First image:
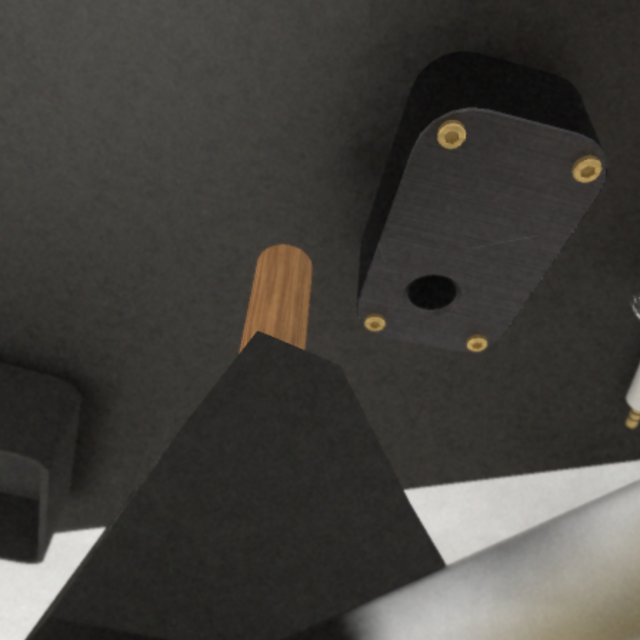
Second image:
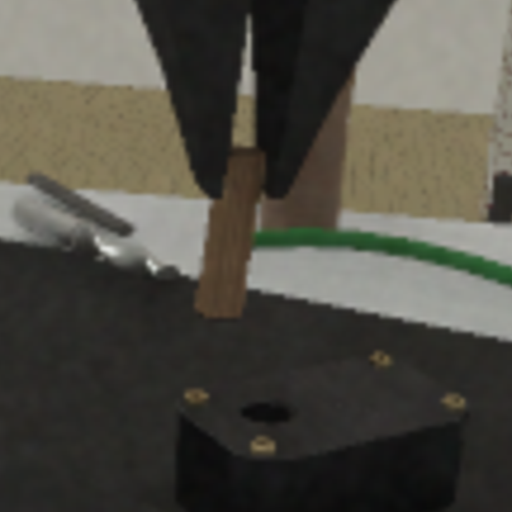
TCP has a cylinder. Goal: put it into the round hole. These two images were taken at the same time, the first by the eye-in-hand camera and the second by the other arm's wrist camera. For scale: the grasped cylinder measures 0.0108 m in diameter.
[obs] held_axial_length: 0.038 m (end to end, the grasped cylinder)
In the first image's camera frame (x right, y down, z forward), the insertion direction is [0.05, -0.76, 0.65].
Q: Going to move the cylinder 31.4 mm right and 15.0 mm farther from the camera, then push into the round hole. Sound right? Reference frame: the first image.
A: No. Tilt the cylinder's tail end 2° left and 5° farther from the camera, pivoting on its tip. Then make that move, and push it straight in.
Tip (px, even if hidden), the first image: (285,264)
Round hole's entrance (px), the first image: (432,296)
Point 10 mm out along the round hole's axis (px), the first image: (434,329)
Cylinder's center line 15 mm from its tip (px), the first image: (278,315)
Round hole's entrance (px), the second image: (266,409)
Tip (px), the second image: (218,313)
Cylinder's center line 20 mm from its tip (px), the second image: (230,230)
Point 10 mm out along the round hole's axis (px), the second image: (270,366)
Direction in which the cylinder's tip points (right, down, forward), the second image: [-0.15, 0.90, 0.42]
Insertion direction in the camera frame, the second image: [-0.06, 0.89, 0.45]
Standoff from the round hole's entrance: 8.7 mm
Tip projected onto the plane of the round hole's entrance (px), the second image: (216,348)
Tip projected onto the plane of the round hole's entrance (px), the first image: (290,236)

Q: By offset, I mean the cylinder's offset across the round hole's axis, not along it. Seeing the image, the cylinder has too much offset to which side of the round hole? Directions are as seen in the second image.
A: The left

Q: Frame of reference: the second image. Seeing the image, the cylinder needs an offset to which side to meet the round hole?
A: The right
